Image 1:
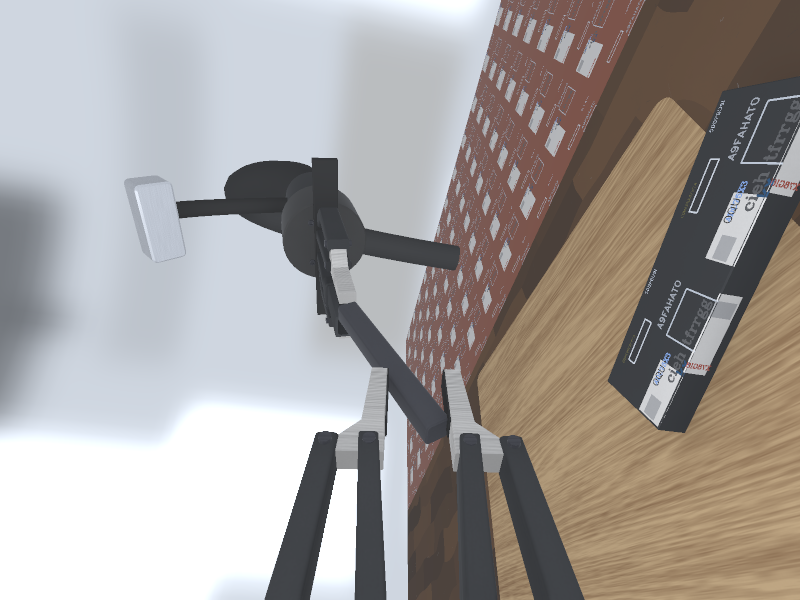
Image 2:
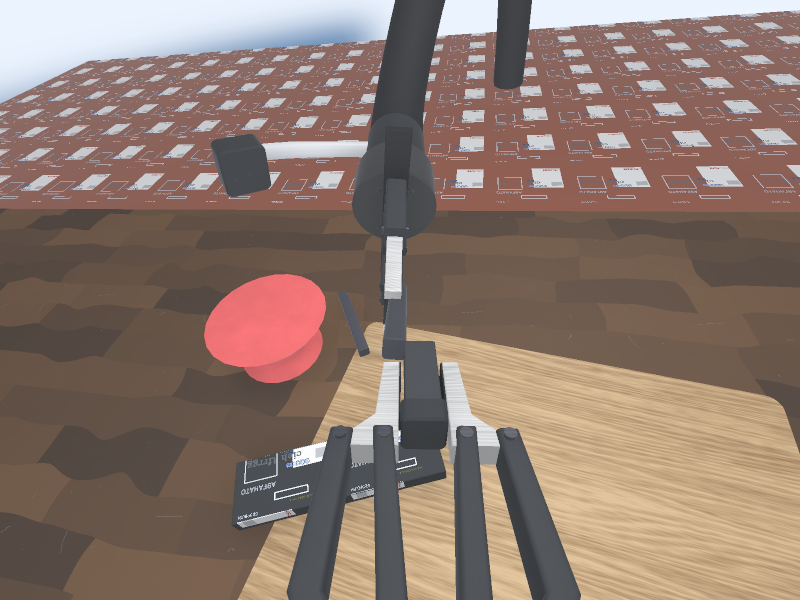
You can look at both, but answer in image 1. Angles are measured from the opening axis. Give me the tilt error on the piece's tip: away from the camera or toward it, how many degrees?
Toward the camera, 5°
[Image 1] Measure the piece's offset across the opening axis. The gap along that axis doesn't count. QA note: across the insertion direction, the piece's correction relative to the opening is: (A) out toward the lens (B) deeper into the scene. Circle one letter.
B
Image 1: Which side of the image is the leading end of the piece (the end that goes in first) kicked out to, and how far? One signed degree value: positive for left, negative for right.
13°
